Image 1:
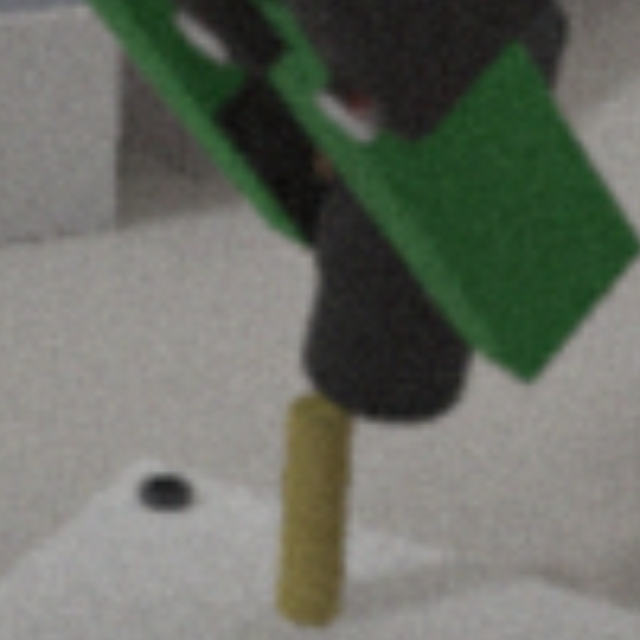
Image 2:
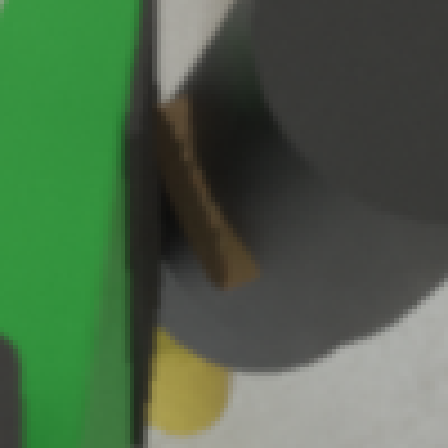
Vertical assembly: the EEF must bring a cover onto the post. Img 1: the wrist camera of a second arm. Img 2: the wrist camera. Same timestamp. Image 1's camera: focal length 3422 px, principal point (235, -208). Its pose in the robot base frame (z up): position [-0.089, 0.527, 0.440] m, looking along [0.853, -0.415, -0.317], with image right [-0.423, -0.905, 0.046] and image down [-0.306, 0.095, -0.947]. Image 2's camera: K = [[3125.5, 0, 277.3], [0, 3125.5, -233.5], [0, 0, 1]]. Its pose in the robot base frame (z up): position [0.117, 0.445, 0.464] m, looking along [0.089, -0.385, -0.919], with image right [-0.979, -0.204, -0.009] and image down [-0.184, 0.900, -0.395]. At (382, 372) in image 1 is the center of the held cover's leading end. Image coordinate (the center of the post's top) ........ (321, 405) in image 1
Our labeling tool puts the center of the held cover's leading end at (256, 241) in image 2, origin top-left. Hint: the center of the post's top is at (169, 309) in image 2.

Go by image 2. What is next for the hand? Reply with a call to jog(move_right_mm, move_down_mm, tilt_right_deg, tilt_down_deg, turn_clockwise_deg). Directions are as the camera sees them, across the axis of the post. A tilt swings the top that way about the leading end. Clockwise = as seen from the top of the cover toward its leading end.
jog(-4.6, 2.4, -13, -1, 0)
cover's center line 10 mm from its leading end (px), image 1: (406, 275)
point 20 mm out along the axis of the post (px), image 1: (334, 183)
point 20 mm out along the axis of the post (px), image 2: (151, 206)
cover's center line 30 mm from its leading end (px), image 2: (404, 74)
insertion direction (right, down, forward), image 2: [0.01, 0.39, 0.92]
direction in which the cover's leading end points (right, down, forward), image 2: [-0.21, 0.37, 0.90]
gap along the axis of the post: 4.4 mm
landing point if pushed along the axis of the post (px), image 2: (257, 263)
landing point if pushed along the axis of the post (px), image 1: (379, 421)

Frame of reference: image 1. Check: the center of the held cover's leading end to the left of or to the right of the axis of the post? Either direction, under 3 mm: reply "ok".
right

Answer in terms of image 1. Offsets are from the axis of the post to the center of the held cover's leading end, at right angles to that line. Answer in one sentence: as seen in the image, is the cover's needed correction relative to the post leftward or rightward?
Its needed correction is leftward.
